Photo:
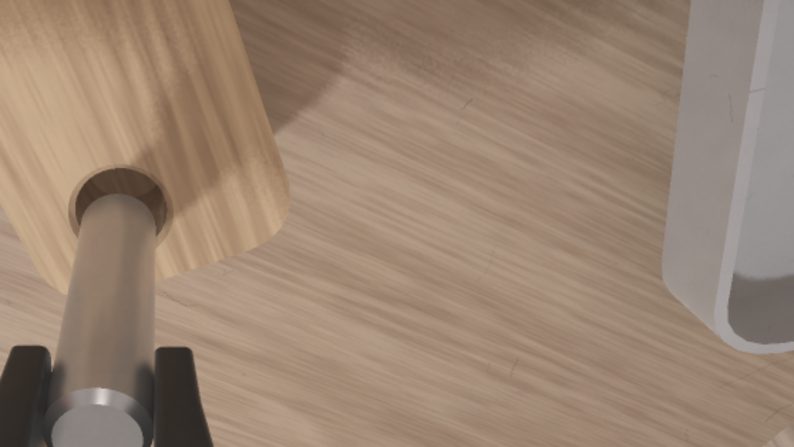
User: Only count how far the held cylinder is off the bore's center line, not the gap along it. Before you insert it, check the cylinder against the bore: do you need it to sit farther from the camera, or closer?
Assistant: Closer
